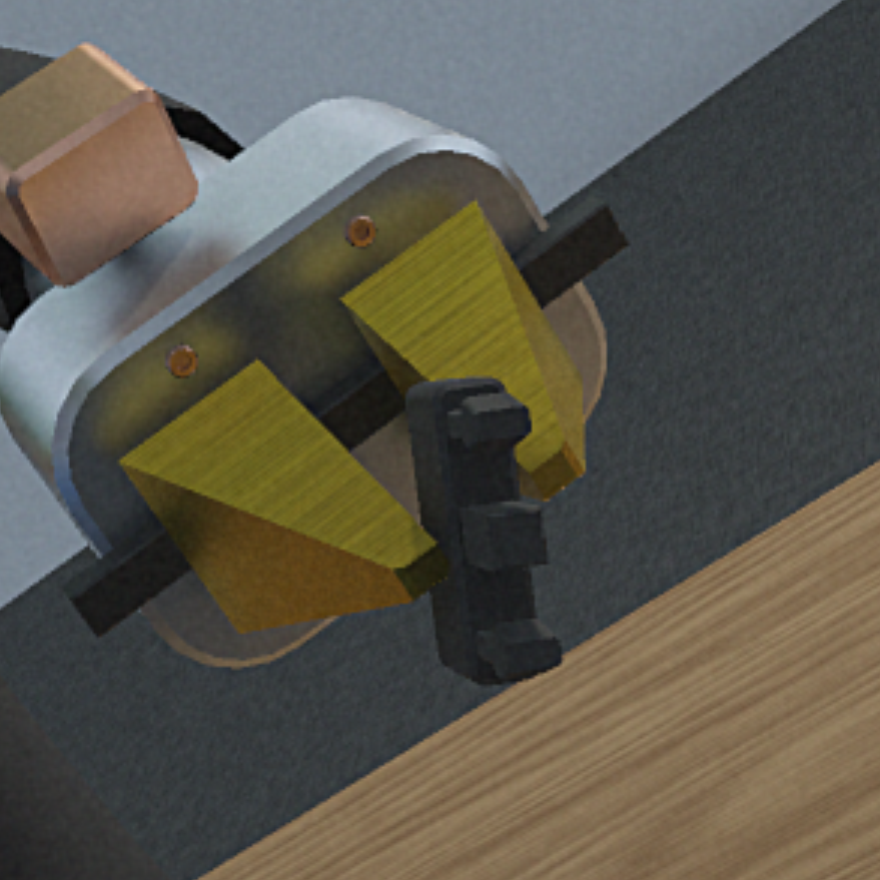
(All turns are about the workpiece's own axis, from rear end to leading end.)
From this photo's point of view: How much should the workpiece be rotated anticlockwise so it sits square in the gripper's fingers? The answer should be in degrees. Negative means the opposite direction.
29
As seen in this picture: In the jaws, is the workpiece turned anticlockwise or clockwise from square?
clockwise
